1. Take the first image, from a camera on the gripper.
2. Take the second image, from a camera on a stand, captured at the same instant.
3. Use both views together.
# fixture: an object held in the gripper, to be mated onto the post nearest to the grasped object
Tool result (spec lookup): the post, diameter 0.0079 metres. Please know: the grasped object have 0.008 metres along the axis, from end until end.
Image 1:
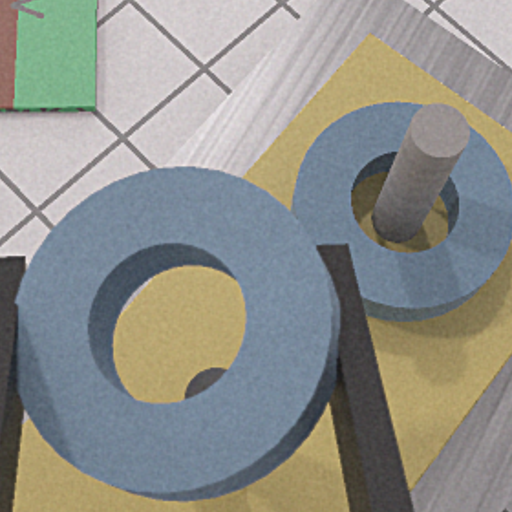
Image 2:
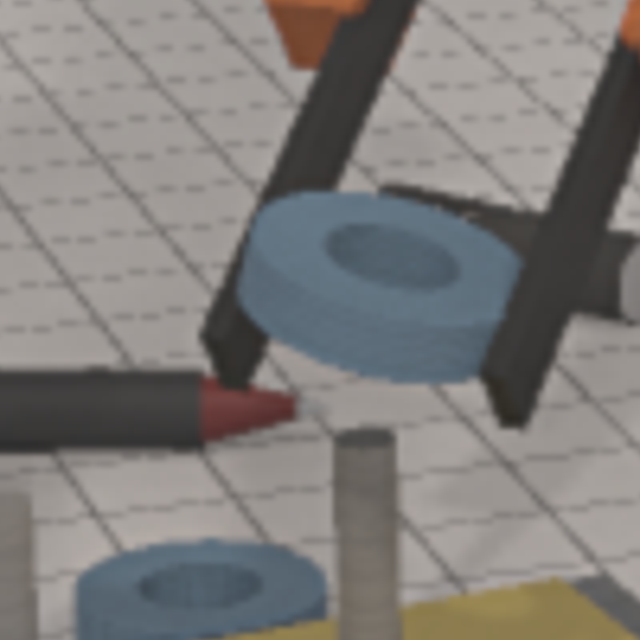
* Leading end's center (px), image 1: (186, 340)
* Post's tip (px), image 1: (216, 399)
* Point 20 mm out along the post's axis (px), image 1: (221, 361)
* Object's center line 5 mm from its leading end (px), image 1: (173, 328)
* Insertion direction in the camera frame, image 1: [-0.01, 0.37, 0.93]
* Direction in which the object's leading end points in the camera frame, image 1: [0.25, 0.36, 0.90]
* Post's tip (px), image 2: (364, 438)
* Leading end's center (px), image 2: (377, 316)
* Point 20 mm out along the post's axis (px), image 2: (361, 281)
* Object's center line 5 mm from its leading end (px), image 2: (386, 279)
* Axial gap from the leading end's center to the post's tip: 17.0 mm
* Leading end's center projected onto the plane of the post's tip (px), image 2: (380, 450)
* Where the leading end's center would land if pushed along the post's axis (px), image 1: (186, 374)
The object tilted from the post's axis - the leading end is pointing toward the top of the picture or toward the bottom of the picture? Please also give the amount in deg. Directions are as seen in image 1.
0°
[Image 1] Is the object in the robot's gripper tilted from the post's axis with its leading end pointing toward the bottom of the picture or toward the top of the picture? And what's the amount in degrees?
0°
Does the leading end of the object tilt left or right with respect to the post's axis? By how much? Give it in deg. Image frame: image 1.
15° right
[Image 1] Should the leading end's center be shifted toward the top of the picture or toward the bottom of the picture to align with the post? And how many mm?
3.0 mm down
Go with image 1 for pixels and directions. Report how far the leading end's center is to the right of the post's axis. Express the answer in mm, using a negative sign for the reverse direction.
-3.7
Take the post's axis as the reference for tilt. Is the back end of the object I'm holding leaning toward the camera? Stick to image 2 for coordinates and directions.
Yes.
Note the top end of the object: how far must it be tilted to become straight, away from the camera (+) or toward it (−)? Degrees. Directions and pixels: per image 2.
7°
